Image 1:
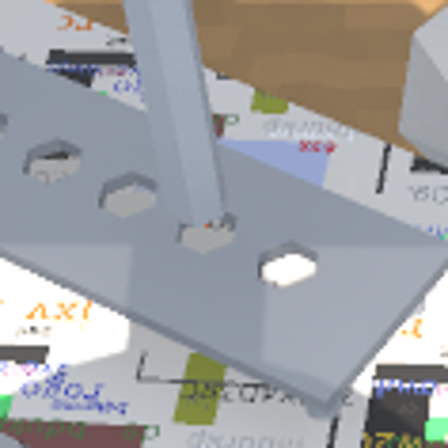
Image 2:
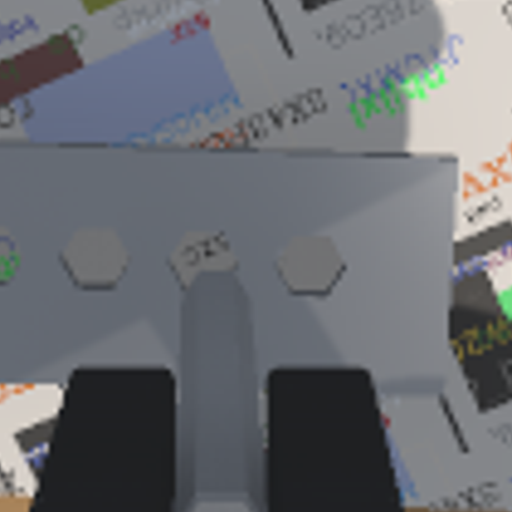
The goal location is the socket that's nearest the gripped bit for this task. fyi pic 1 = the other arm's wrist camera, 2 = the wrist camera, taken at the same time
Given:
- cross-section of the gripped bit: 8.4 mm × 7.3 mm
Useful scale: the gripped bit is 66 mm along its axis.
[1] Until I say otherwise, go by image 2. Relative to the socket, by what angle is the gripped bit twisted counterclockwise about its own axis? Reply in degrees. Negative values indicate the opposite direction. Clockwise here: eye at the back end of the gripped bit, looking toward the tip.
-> 2

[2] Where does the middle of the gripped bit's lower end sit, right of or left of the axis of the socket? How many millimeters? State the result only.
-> right, 1.9 mm

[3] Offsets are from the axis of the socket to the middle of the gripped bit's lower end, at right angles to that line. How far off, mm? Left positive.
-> -1.9 mm

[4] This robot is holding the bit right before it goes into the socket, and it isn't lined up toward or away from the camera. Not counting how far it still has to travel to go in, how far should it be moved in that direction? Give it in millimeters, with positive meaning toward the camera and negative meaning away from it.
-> +2.3 mm

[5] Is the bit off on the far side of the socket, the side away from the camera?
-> Yes
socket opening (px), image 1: (206, 229)
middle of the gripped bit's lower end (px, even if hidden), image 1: (198, 208)
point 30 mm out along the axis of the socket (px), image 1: (170, 66)
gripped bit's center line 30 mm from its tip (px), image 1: (164, 40)
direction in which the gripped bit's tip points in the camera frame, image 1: [0.05, 0.61, 0.79]
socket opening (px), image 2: (203, 262)
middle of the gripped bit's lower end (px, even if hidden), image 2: (215, 297)
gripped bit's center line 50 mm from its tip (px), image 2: (219, 459)
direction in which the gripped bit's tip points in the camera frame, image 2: [-0.02, -0.21, 0.98]
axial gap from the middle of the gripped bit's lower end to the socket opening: 7.2 mm
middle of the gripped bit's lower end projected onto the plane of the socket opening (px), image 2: (216, 281)
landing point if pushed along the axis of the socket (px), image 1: (206, 245)
